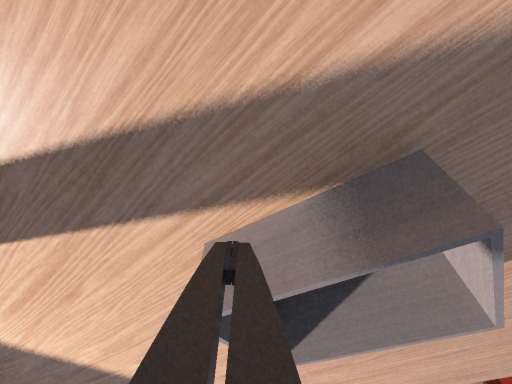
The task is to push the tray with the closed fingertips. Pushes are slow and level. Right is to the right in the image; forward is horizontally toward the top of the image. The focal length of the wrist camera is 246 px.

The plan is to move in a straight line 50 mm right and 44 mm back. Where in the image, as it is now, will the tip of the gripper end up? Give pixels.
(325, 300)

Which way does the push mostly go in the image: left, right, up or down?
right

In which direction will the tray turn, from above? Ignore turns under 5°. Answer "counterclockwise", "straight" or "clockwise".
straight
